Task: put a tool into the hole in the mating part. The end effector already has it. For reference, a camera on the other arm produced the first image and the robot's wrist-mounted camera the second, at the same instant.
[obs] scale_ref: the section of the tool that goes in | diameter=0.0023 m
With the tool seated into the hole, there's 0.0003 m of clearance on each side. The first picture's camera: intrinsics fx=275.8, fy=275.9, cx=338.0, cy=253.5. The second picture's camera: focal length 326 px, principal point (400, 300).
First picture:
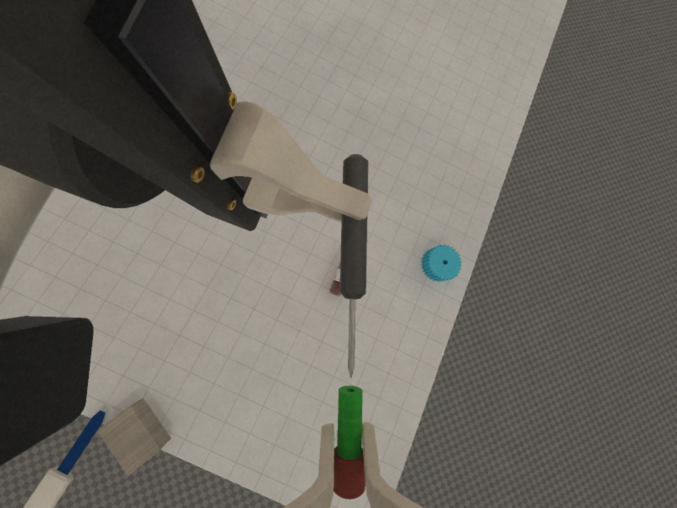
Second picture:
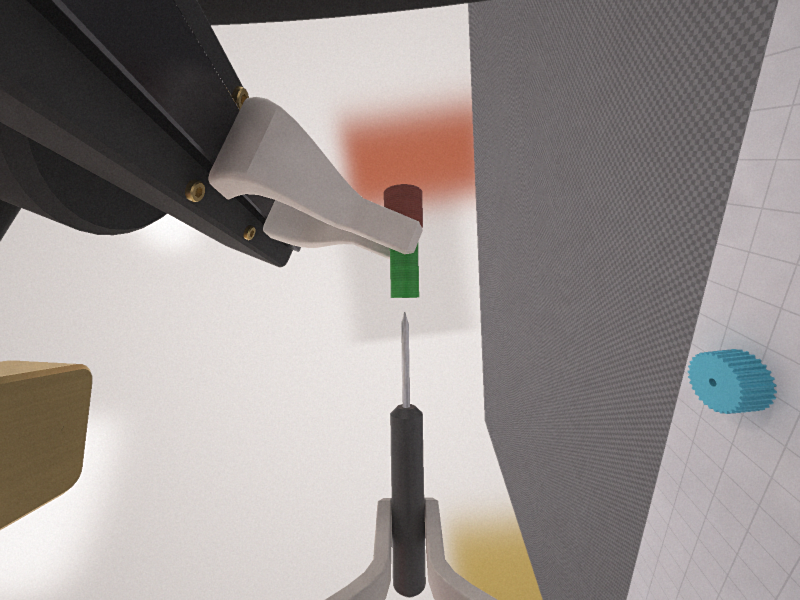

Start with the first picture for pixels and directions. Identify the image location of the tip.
(350, 378)
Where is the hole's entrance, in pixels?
(350, 390)
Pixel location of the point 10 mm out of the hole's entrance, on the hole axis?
(351, 360)
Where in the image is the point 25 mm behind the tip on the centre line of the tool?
(352, 306)
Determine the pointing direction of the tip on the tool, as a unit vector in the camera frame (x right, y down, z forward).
[-0.03, 1.00, -0.09]
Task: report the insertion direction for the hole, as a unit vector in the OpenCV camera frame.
[-0.03, 1.00, -0.09]
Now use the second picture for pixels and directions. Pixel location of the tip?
(404, 312)
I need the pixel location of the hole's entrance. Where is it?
(404, 297)
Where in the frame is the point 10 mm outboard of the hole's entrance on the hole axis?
(405, 331)
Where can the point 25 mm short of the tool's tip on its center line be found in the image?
(406, 397)
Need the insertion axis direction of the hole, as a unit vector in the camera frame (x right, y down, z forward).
[-0.02, -1.00, 0.02]
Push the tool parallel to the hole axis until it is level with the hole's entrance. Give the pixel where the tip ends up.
(404, 297)
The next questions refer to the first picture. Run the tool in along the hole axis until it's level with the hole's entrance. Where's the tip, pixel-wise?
(350, 390)
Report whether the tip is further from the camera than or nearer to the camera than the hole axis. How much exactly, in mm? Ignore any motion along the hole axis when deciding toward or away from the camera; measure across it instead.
0.2 mm nearer
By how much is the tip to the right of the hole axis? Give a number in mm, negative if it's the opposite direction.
0.0
